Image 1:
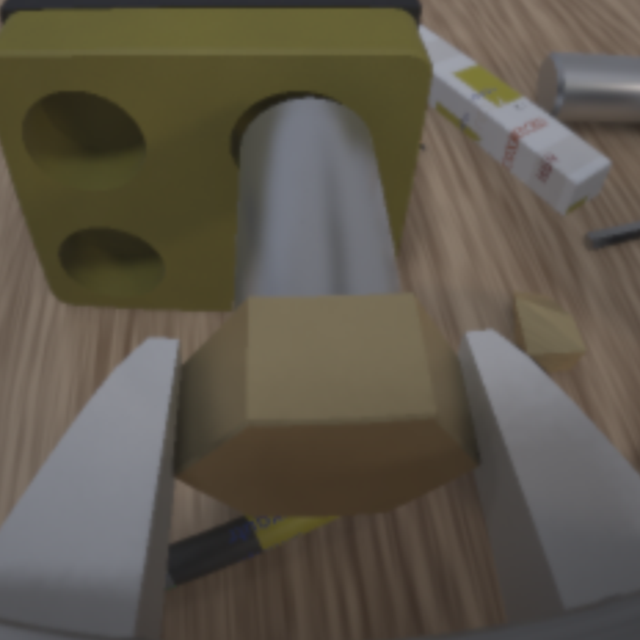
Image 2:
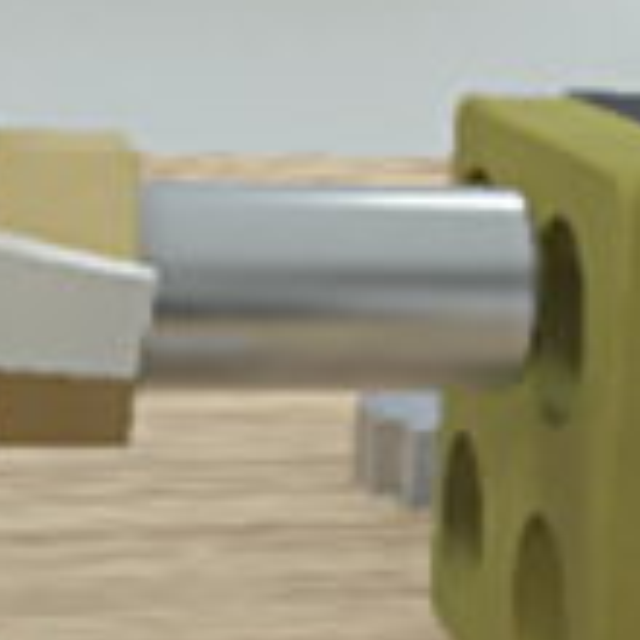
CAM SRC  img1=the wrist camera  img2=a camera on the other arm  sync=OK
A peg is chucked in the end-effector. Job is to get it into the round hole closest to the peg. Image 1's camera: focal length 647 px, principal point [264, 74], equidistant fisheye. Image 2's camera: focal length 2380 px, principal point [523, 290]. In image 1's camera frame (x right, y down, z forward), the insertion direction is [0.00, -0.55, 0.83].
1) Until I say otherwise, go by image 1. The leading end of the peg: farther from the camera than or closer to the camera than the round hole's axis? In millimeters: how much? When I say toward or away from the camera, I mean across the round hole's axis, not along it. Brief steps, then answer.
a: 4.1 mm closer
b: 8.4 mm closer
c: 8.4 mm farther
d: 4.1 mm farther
Image 1: tip at [306, 145], round hole at [296, 145]
Image 2: tip at [521, 290], round hole at [556, 321]
Let g be the gap along the axis, d the offset away from image 1's camera, and s the offset to the right in image 1
s ≈ 2.0 mm
In image 1 it looks 0.2 mm out along the axis: 0.64 g + 0.77 d - 0.01 s = 0.2
In image 2 it looks 4.4 mm out along the axis: 0.96 g + 0.03 d - 0.26 s = 4.4
Solving: g = 5.3 mm, d = -4.1 mm
So: a
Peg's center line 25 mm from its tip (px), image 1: [313, 239]
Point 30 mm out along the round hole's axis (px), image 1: [302, 254]
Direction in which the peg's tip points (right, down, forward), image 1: [0.00, -0.55, 0.83]
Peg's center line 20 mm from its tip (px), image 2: [368, 288]
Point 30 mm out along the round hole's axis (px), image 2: [327, 319]
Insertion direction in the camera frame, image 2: [0.97, 0.01, 0.25]
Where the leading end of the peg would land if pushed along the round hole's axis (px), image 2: [561, 291]
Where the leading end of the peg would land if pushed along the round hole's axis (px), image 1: [304, 129]
